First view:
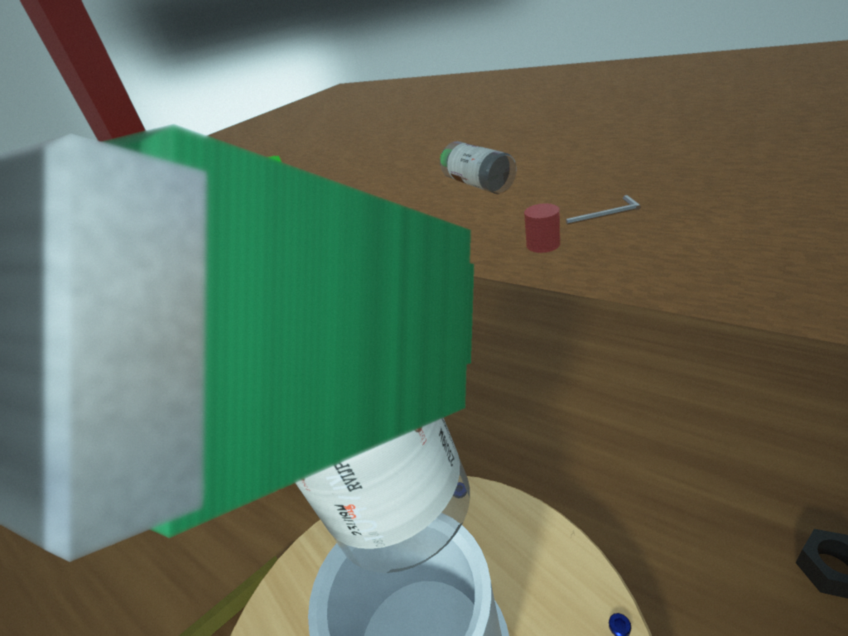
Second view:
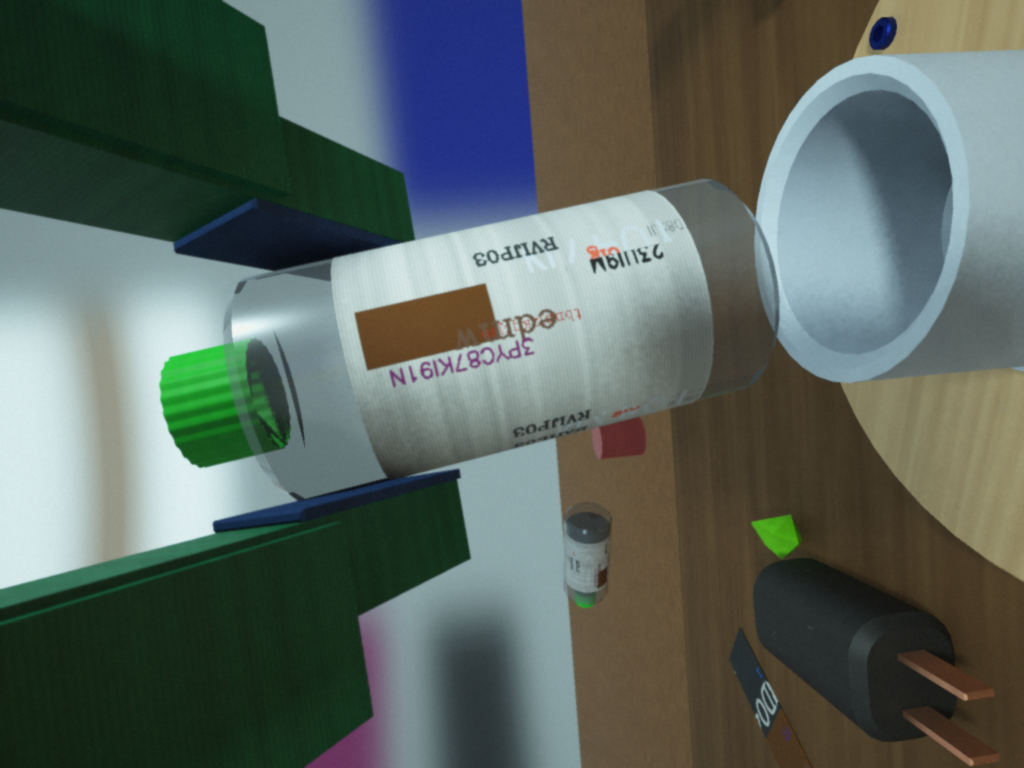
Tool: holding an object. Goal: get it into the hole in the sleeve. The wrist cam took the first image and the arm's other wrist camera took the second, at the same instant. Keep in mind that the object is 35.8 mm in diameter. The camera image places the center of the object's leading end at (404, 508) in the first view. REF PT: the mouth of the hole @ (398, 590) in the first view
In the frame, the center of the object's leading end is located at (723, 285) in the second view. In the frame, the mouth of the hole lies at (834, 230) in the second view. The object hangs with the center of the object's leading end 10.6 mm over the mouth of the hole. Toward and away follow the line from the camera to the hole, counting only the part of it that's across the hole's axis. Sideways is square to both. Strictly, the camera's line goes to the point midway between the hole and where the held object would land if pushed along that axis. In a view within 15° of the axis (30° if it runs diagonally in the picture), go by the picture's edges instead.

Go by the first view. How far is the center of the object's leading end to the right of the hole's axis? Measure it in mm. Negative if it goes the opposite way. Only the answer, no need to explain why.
8.6

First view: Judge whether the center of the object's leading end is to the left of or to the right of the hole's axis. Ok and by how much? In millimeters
Right, 8.6 mm

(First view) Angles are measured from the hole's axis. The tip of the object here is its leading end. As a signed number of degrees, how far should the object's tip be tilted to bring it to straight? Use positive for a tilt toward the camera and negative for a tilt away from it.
-7°

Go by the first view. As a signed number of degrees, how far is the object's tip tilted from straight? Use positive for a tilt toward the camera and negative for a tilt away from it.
+7°

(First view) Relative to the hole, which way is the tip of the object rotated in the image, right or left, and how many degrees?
Right, 6 degrees

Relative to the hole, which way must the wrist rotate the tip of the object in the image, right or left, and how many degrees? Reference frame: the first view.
Left, 6 degrees

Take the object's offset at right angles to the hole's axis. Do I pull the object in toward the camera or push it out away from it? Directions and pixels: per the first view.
Pull it in toward the camera, 12.6 mm.

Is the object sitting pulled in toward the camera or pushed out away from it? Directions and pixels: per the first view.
Pushed out away from the camera, 12.6 mm.

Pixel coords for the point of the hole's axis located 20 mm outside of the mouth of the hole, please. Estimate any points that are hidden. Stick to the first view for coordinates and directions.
(379, 546)

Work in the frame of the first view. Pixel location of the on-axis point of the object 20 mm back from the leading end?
(376, 455)

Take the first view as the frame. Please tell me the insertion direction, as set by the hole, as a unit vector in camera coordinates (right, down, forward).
[0.18, 0.80, 0.57]

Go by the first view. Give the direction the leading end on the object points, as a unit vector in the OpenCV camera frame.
[0.31, 0.81, 0.49]

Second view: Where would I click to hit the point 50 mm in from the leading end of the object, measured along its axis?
(435, 353)

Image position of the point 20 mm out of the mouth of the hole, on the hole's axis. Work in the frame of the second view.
(703, 239)

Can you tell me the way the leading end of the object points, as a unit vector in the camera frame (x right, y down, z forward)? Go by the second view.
[0.97, -0.24, 0.10]

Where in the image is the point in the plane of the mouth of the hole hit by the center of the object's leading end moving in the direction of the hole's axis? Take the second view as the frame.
(781, 281)

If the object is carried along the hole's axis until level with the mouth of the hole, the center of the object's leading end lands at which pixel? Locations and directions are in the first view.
(412, 531)

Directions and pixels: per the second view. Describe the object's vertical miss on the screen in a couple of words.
Too far down

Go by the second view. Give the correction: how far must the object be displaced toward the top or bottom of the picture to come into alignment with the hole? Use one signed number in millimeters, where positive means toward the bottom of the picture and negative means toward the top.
-7.3 mm
